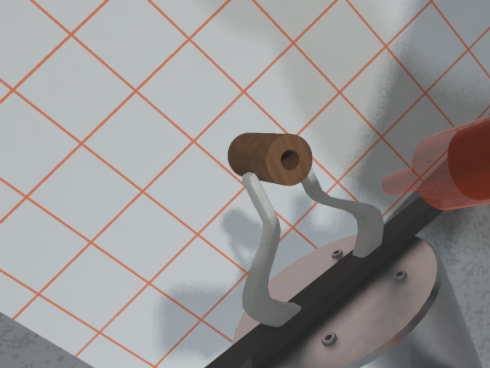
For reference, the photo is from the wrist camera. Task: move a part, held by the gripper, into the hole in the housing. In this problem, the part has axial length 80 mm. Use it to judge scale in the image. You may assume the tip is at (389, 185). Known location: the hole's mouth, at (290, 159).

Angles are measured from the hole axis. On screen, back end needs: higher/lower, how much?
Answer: Lower, 13°

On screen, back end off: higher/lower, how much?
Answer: Higher, 13°

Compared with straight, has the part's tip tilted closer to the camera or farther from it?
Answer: Farther from the camera.

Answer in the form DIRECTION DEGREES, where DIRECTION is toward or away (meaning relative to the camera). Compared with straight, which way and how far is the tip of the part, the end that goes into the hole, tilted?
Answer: away 6

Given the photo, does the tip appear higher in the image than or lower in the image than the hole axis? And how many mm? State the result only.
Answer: lower, 3.3 mm

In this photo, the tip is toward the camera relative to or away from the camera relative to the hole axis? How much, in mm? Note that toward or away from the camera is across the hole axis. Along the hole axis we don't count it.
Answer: away, 2.1 mm

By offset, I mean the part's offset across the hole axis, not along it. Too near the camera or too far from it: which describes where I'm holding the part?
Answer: Too far from it.
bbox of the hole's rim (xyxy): [280, 149, 299, 170]
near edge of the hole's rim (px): (280, 158)
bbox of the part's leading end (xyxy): [381, 175, 397, 194]
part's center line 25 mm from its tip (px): (462, 166)
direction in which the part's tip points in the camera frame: [-0.55, 0.19, 0.81]
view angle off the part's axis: 37°
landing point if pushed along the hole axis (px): (294, 170)
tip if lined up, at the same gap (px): (384, 170)
